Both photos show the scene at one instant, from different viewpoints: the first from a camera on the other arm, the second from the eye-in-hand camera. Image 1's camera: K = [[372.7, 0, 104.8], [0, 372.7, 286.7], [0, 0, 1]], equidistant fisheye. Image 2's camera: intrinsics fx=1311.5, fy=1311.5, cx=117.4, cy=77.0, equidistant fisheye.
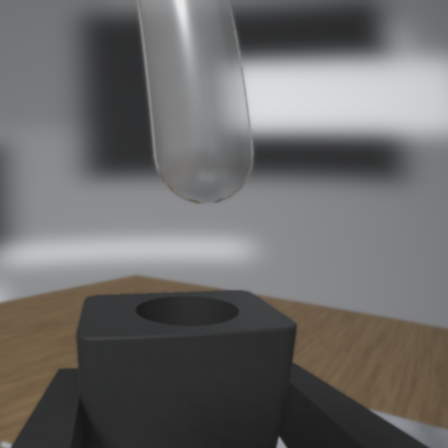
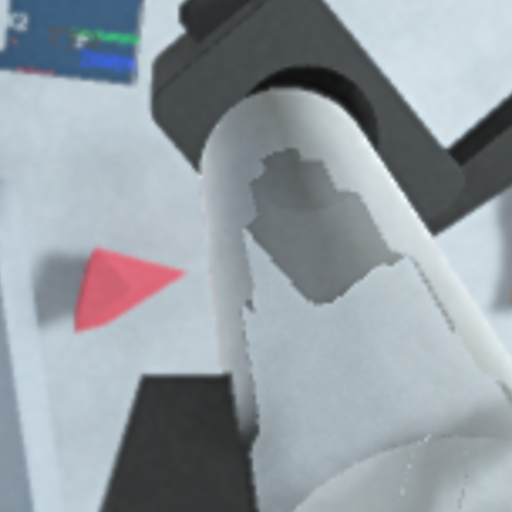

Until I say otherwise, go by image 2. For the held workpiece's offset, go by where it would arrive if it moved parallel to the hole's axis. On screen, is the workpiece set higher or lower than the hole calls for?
higher

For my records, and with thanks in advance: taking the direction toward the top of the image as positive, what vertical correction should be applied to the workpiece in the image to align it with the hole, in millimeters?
-1.9 mm

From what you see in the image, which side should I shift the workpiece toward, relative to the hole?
The right

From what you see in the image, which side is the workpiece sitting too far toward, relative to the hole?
The left

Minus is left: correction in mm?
7.0 mm

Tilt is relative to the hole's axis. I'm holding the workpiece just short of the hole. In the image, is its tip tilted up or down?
Up

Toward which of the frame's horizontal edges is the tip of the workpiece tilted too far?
Toward the top edge

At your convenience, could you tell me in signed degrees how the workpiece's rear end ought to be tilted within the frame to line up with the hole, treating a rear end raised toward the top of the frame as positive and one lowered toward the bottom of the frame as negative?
+3°
